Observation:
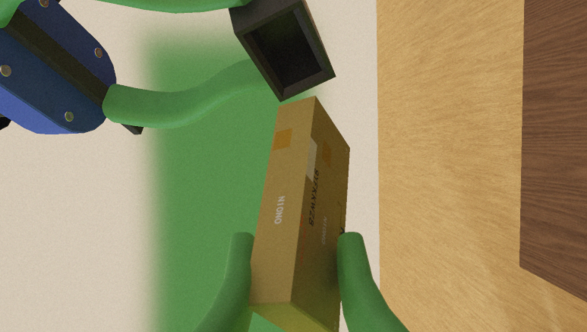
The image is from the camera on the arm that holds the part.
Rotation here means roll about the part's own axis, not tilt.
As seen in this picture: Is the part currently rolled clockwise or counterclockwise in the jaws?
Counterclockwise
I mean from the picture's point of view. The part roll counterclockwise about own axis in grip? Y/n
Yes
